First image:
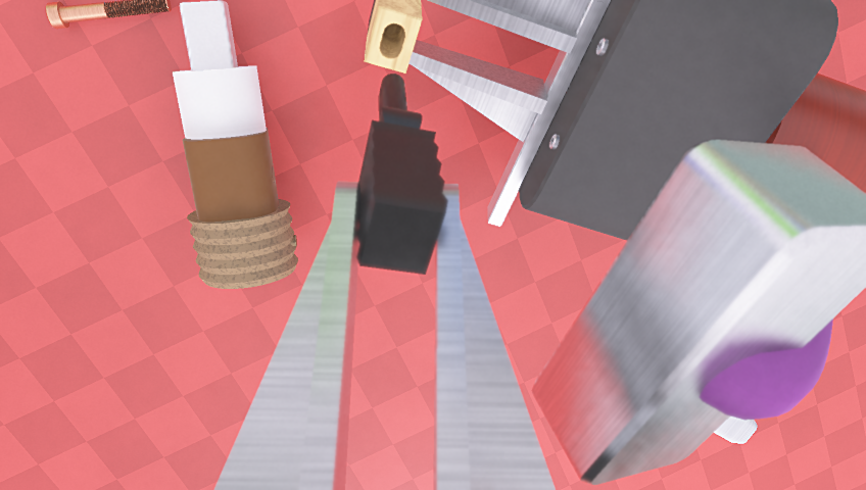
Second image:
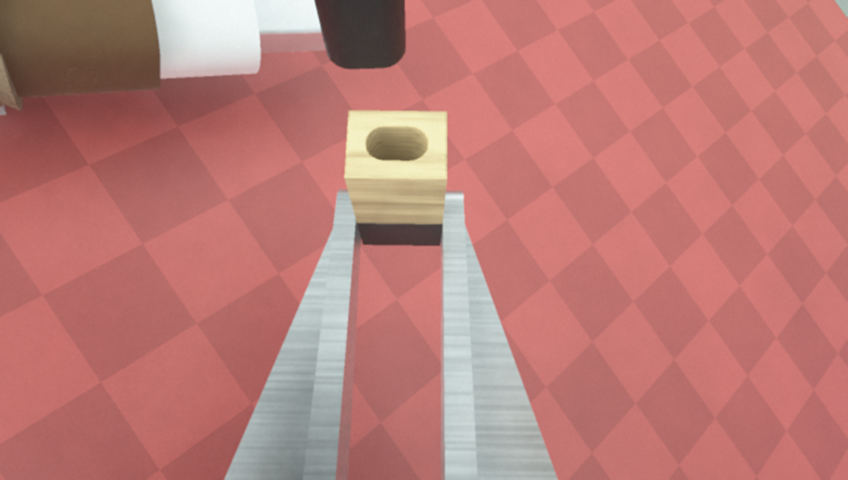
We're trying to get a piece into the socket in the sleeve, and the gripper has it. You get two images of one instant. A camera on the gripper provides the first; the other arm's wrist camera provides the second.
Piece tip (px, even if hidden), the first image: (391, 90)
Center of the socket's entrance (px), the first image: (392, 41)
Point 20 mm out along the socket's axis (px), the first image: (391, 69)
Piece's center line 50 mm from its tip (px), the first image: (398, 200)
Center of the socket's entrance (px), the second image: (396, 142)
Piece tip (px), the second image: (366, 49)
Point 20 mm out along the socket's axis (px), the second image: (391, 73)
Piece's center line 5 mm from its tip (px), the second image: (363, 24)
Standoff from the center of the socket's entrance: 2.64 cm
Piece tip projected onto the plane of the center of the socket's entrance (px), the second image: (379, 146)
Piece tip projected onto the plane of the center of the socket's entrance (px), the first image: (392, 51)

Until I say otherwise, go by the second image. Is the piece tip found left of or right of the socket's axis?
Left

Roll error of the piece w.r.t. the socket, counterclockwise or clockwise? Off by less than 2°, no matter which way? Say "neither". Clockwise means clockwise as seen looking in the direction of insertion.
Counterclockwise

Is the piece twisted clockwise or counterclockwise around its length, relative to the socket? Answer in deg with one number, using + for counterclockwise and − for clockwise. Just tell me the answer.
3

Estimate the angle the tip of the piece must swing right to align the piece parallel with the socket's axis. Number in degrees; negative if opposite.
0

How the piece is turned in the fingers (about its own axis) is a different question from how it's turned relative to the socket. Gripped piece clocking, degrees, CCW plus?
-13°

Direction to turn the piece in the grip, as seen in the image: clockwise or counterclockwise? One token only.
counterclockwise

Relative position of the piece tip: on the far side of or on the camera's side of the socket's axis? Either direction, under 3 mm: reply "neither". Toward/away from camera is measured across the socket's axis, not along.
neither

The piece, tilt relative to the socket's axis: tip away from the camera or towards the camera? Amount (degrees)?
Away, 3°

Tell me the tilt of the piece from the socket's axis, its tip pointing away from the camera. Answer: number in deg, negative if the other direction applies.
3

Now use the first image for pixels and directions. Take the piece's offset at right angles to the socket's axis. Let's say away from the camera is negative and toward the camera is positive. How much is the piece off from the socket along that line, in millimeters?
-3.1 mm

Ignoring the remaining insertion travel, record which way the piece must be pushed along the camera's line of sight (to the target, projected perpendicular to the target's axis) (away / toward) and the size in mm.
Toward, 3.1 mm
